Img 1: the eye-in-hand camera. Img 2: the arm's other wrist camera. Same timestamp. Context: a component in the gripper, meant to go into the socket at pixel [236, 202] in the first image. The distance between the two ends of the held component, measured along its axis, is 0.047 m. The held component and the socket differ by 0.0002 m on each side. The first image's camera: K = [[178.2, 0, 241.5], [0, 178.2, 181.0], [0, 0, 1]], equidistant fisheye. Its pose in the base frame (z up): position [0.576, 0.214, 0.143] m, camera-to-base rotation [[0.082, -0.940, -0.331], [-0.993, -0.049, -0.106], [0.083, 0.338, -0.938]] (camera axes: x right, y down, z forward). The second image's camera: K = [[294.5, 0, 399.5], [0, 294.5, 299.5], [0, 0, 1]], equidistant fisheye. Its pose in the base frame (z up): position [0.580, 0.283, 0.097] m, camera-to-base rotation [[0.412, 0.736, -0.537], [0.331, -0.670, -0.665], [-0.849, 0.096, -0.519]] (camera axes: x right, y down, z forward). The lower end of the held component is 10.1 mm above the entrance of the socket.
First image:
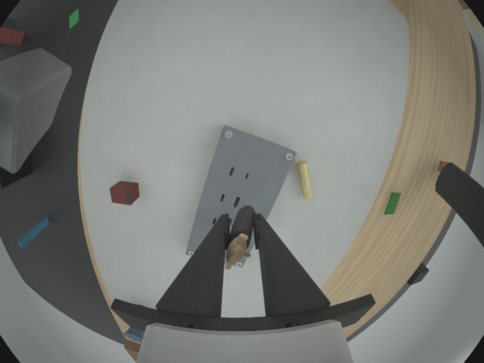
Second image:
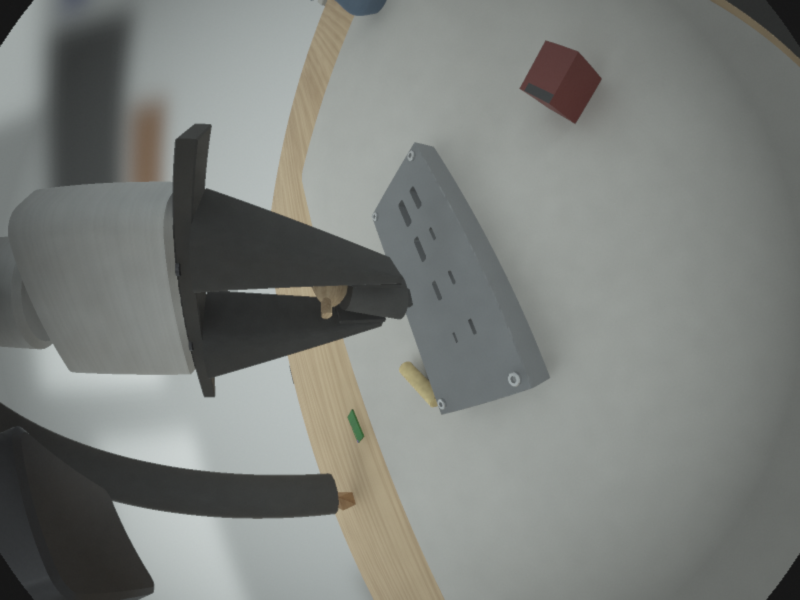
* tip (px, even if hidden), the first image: [246, 212]
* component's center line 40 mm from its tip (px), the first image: [236, 250]
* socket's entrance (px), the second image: [436, 290]
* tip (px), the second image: [409, 298]
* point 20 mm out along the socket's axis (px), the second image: [399, 294]
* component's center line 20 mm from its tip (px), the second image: [373, 289]
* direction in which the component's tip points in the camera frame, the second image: [0.79, 0.17, 0.59]
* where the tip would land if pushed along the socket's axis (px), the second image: [427, 296]
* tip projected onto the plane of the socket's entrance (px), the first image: [245, 206]
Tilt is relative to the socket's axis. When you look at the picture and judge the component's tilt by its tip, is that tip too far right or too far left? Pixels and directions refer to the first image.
The tip is too far right.
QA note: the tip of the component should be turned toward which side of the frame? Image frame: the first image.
Left
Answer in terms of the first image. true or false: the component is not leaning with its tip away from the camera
true
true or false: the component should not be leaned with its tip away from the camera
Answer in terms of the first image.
false
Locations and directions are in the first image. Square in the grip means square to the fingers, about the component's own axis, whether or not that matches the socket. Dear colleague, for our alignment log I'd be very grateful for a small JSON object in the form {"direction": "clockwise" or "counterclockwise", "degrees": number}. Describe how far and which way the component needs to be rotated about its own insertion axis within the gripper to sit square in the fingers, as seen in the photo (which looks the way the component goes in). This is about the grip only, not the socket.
{"direction": "counterclockwise", "degrees": 19}
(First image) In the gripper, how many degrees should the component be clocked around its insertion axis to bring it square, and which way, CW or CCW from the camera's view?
19° CCW
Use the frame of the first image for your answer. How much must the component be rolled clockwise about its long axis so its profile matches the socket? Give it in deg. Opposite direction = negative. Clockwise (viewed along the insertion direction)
2
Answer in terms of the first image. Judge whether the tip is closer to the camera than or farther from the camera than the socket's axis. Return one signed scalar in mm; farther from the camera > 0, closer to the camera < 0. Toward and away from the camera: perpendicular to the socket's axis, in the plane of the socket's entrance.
5
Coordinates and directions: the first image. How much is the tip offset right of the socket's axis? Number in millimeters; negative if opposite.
6
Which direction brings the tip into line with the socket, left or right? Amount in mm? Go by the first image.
left, 6 mm
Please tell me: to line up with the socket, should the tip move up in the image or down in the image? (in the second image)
up
